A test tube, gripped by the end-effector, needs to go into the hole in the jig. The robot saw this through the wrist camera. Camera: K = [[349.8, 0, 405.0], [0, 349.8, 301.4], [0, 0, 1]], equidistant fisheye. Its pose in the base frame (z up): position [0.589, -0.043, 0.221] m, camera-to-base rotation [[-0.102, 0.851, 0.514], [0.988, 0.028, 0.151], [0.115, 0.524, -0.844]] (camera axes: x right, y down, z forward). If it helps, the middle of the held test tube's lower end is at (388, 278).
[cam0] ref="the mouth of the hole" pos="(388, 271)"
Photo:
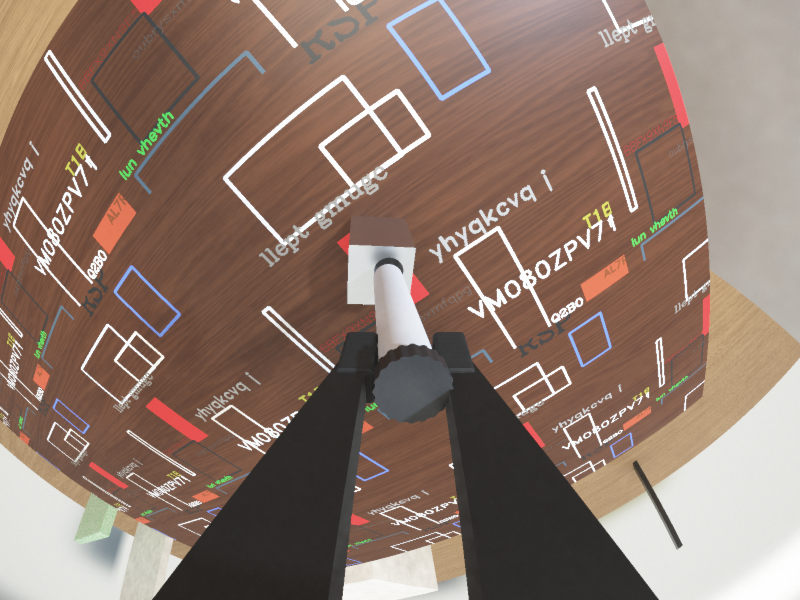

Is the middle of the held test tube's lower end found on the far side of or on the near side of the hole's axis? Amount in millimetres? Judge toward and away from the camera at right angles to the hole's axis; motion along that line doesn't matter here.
Near side, 1.9 mm
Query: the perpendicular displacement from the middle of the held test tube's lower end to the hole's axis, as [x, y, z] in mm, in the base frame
[1.7, 1.3, 0.0]
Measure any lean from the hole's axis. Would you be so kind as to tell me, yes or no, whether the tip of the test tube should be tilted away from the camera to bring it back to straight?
No
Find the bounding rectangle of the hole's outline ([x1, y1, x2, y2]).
[373, 257, 403, 284]
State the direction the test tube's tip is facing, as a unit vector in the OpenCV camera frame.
[-0.10, -0.31, 0.95]
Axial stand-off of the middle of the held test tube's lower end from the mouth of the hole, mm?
11.4 mm
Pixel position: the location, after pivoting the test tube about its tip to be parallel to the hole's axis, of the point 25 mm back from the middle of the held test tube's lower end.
(391, 303)
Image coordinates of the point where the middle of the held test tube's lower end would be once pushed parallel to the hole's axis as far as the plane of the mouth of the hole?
(386, 268)
